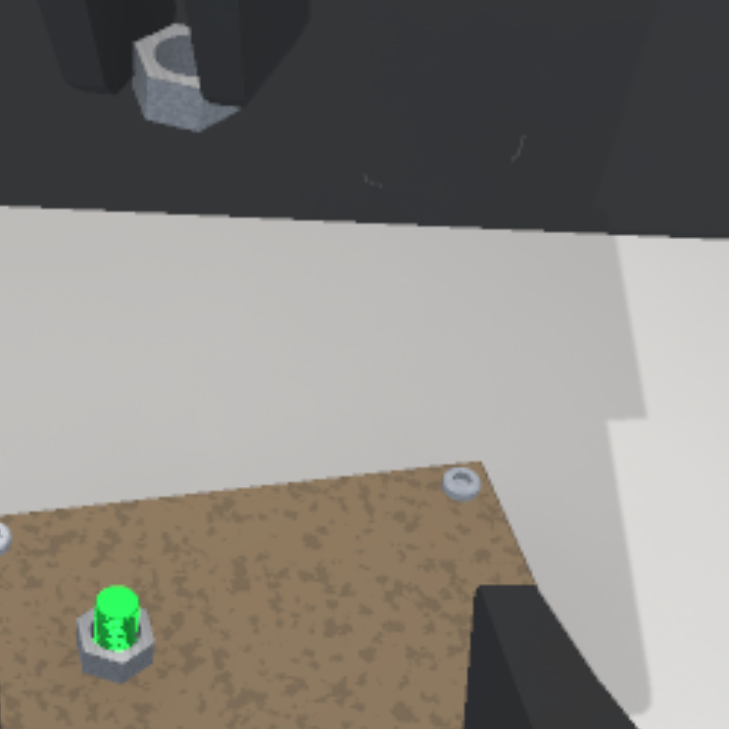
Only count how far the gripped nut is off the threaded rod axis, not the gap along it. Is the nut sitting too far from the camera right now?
Yes

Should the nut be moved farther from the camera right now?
No

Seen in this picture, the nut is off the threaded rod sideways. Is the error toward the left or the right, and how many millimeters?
Toward the right, 3.2 mm

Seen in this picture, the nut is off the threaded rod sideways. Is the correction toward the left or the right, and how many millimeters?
Toward the left, 3.2 mm

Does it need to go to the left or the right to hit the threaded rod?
left
